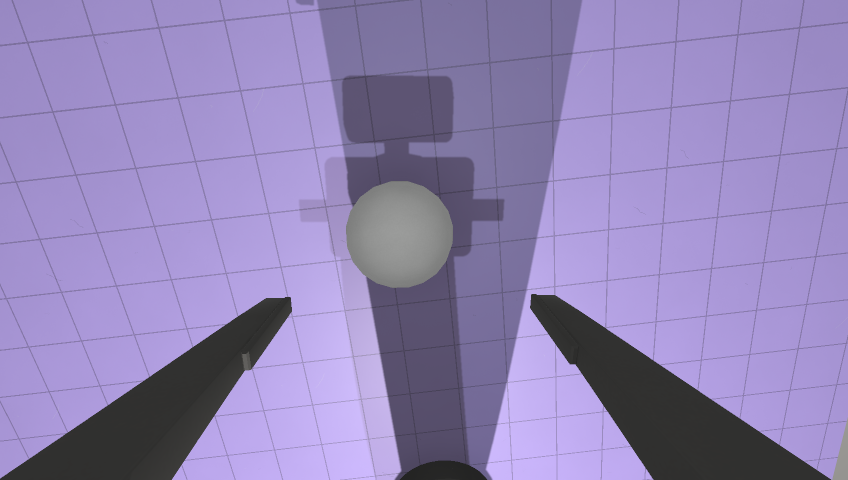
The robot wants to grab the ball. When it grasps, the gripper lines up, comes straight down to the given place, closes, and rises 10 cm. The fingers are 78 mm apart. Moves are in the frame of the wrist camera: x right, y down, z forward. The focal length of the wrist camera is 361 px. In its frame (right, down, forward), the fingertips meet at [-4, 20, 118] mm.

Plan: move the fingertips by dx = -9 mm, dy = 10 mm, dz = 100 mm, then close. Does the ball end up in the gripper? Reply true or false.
false

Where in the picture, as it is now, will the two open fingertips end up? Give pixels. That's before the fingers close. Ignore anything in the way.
[338, 290] and [467, 289]

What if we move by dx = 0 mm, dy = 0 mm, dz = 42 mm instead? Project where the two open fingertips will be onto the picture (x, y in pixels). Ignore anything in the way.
[326, 286] and [502, 285]

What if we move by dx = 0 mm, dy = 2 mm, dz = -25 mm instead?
[256, 327] and [557, 322]

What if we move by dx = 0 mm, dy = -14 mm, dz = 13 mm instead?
[305, 259] and [519, 257]

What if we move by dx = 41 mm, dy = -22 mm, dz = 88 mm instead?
[420, 238] and [556, 237]
